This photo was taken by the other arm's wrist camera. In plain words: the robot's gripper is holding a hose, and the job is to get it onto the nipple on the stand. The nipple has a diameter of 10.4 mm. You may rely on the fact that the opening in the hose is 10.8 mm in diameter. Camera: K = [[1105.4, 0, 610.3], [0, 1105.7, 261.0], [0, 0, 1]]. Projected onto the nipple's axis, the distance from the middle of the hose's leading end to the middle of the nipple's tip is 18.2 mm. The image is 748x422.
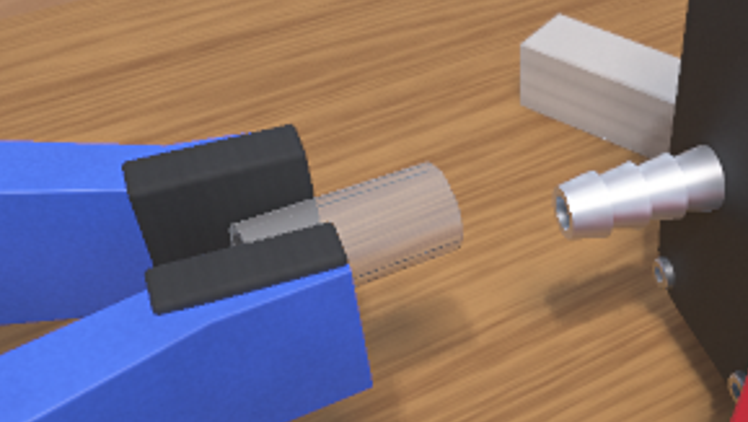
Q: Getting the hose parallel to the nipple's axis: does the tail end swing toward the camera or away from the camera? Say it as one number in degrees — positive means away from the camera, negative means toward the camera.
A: 7

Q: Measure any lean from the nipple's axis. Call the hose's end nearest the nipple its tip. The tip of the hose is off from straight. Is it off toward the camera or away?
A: away

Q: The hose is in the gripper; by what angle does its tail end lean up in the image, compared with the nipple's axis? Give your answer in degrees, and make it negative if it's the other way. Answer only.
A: -6

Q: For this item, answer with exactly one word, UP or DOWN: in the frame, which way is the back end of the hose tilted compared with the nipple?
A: DOWN

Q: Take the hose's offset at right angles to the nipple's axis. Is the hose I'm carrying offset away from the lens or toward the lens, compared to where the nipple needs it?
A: It's offset toward the lens.

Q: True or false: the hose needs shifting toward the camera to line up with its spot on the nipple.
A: False
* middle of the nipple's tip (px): (562, 212)
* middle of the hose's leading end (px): (442, 206)
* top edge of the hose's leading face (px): (427, 162)
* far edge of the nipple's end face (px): (554, 214)
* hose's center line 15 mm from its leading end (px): (341, 240)
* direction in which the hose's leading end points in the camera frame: [0.83, -0.33, 0.44]
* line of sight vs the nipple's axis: 72°
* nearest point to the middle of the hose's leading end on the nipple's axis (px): (445, 241)
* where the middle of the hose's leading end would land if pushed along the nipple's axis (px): (562, 178)
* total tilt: 9°
